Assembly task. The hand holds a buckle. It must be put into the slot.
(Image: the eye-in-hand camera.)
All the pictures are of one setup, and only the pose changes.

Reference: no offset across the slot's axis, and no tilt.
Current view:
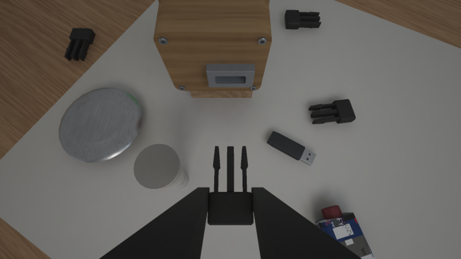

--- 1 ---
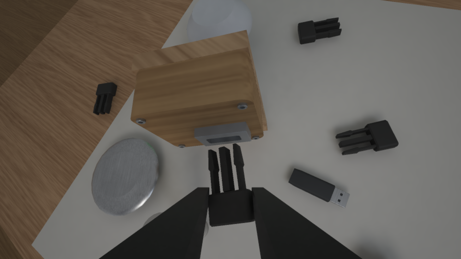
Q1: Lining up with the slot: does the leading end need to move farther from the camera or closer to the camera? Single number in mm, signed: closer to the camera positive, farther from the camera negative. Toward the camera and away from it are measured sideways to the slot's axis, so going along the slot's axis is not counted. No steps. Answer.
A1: 0
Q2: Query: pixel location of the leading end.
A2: (224, 148)

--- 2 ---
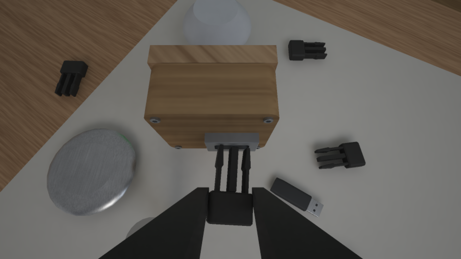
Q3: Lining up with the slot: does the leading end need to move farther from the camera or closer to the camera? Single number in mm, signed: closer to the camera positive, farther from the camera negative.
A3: -2
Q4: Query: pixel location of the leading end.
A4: (233, 147)

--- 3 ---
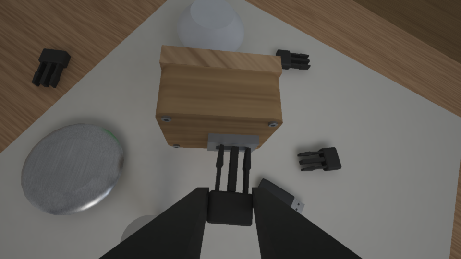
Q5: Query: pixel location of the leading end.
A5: (234, 148)

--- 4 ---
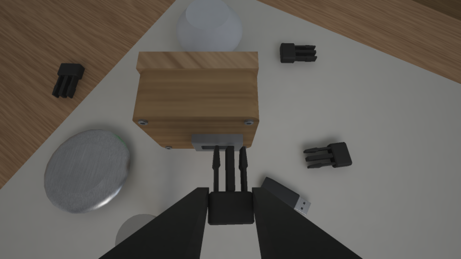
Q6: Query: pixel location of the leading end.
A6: (229, 147)

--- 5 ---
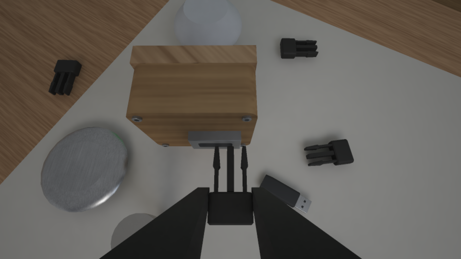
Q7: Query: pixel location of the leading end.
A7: (230, 147)

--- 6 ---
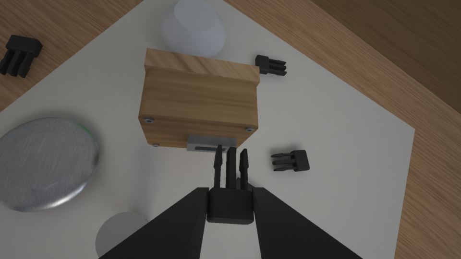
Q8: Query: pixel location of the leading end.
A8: (231, 149)

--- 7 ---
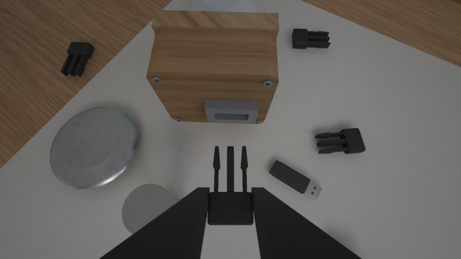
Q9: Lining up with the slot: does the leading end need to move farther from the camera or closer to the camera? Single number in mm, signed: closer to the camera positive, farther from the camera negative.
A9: 3
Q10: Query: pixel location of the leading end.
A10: (230, 147)
